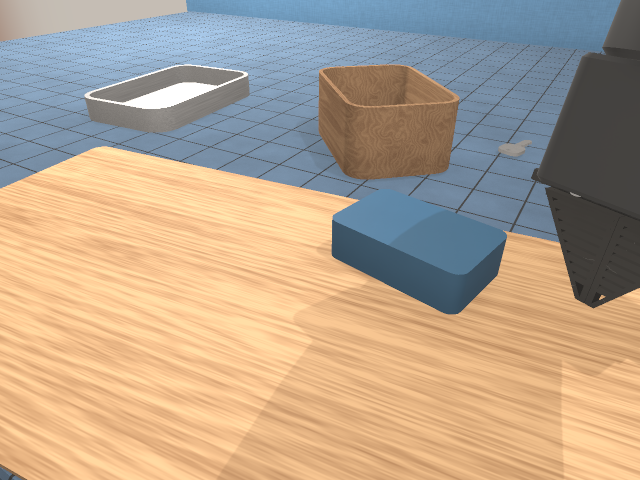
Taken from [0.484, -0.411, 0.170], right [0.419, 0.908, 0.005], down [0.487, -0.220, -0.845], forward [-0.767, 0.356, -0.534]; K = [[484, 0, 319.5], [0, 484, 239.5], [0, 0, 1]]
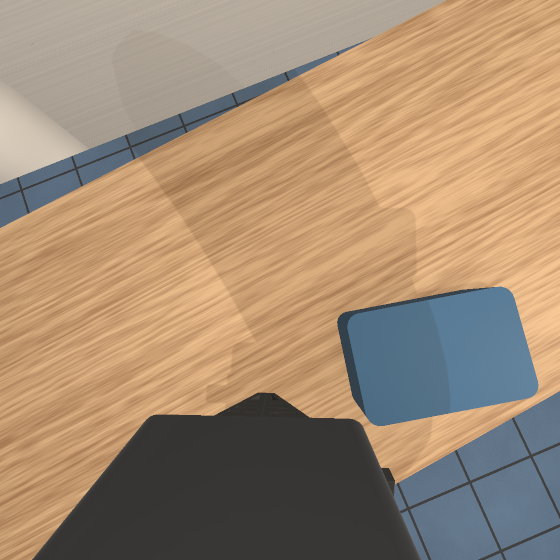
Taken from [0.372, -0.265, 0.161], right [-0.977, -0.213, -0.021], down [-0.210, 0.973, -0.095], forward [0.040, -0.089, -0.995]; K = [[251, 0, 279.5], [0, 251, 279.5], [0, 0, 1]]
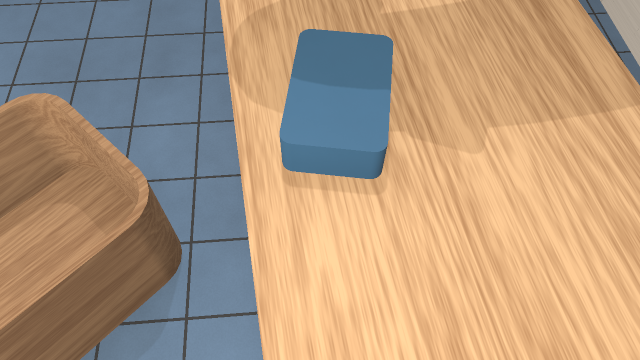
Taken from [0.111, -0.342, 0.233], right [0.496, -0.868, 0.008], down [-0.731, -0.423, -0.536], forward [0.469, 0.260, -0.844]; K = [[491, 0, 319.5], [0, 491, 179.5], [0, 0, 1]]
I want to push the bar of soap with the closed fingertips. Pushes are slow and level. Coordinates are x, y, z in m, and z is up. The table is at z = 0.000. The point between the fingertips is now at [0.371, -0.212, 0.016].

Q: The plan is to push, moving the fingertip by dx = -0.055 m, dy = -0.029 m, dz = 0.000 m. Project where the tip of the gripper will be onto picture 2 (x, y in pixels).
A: [374, 368]

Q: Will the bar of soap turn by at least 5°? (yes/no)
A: no
